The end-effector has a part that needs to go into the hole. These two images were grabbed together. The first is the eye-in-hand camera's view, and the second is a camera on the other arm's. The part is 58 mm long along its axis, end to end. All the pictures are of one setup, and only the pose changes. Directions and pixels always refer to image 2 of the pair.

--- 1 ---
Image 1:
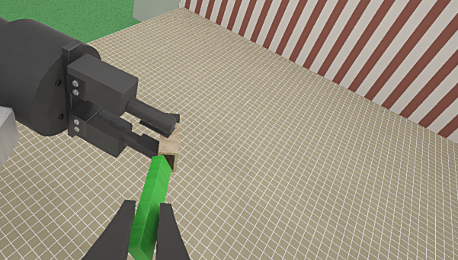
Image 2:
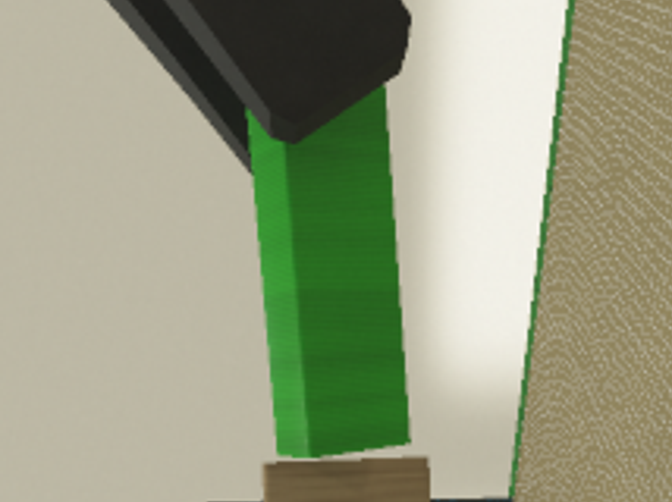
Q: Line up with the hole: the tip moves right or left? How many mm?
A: 0.3 mm left
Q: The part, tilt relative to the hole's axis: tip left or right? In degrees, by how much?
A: 2 degrees right

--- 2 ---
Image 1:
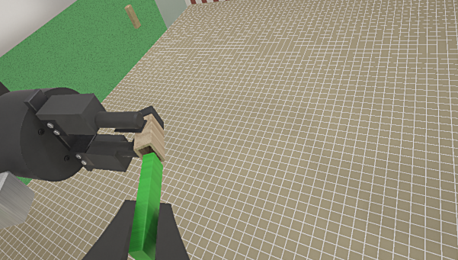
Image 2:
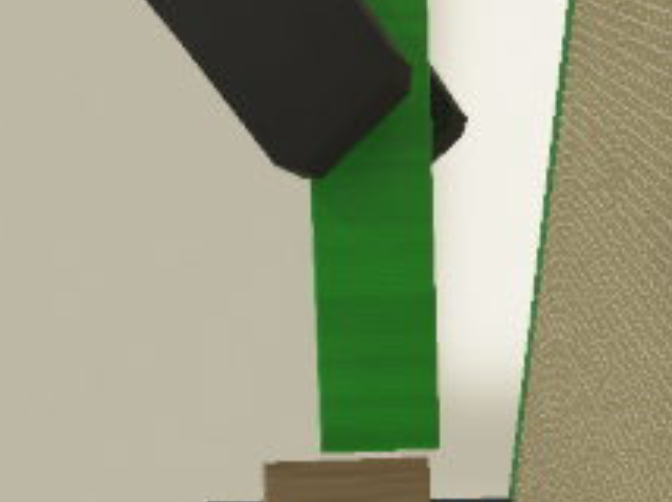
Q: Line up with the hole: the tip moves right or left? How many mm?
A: 4.4 mm left
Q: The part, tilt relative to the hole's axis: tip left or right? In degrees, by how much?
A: 0 degrees

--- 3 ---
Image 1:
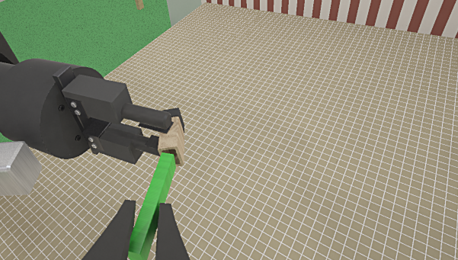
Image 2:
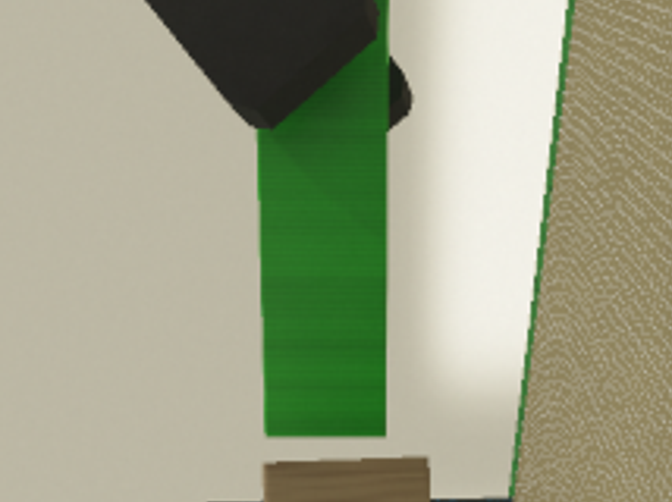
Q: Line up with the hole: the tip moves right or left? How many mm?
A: 1.7 mm right
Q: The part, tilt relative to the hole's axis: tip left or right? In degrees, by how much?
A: 2 degrees left

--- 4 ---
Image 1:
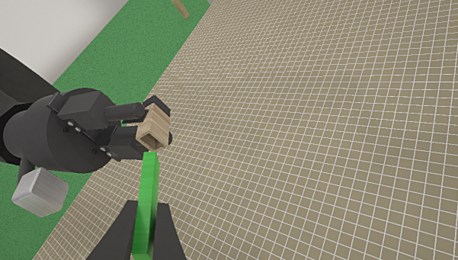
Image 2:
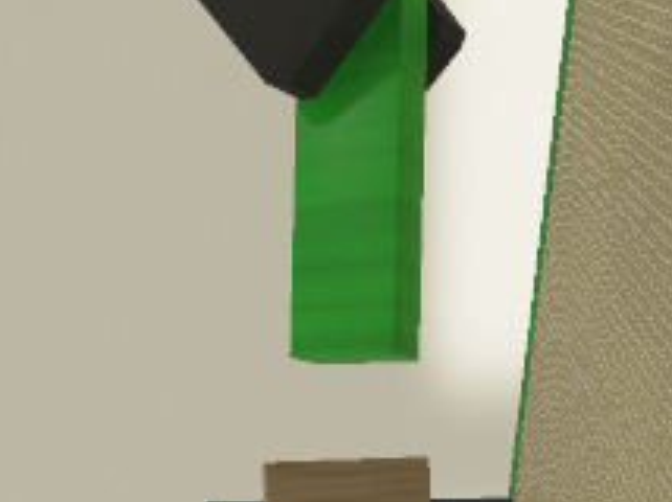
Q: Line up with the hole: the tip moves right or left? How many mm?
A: 1.9 mm left
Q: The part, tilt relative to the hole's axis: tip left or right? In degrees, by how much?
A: 4 degrees left

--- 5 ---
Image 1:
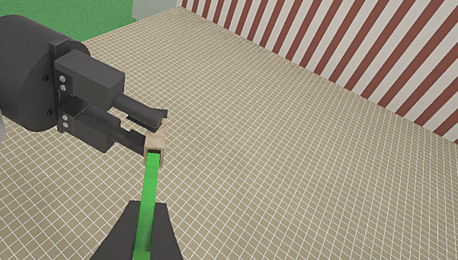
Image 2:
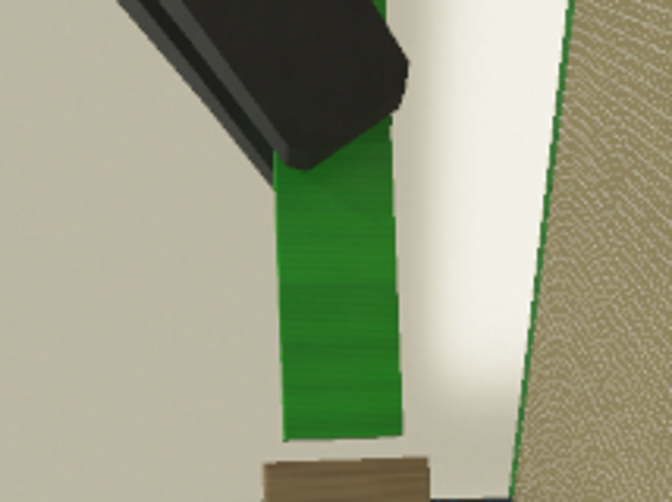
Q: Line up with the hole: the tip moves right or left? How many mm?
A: 0.0 mm
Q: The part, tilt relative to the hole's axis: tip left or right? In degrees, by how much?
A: 0 degrees

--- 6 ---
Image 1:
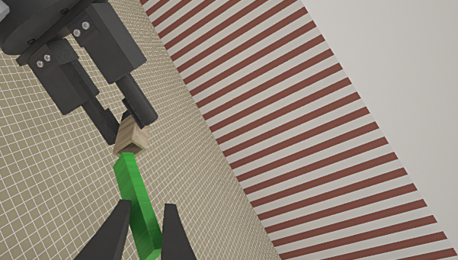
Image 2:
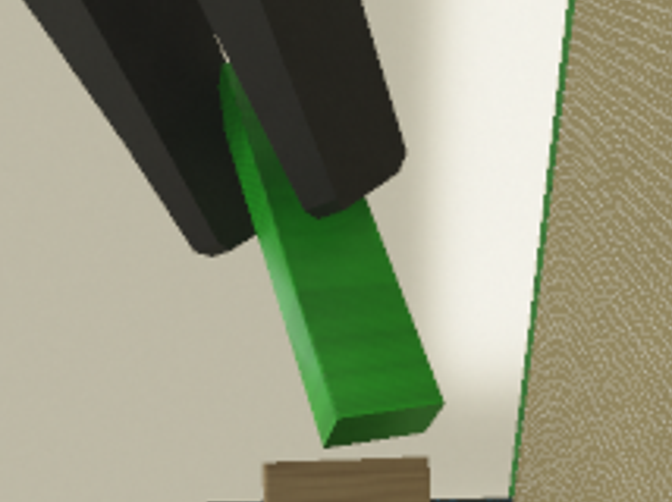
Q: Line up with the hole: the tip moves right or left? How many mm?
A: 5.1 mm left
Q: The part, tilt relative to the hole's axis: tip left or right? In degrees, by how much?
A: 15 degrees right
